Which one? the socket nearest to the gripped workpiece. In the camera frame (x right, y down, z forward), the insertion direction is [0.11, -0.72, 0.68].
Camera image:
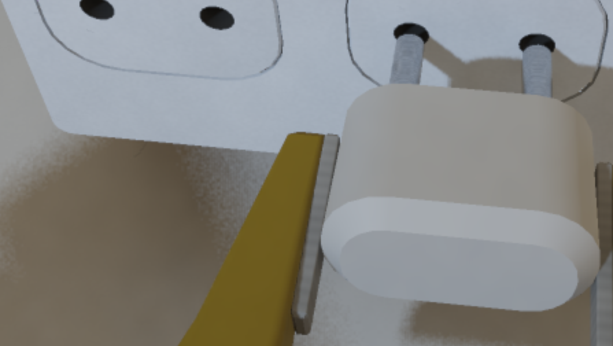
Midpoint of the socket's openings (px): [473, 40]
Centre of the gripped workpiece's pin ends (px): [473, 48]
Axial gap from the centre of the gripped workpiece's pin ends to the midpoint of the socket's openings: 1.6 mm
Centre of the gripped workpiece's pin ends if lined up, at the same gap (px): [473, 48]
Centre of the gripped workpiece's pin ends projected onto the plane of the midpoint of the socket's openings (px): [474, 40]
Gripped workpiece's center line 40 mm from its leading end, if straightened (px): [451, 296]

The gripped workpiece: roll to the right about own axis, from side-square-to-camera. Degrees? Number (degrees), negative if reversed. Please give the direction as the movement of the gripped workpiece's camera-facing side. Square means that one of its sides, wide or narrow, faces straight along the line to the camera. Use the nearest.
0.7

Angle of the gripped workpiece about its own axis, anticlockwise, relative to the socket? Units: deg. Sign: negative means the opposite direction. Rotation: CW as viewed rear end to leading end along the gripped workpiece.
-0.8

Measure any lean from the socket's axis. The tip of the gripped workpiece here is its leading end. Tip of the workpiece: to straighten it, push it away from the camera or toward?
Toward

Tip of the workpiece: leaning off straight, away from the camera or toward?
Away

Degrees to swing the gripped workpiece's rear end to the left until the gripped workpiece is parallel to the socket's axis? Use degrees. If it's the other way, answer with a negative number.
0.7

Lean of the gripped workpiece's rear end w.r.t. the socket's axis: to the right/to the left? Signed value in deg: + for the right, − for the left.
0.7

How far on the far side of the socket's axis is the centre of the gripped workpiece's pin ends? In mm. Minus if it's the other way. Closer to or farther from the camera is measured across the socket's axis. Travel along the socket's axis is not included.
0.1
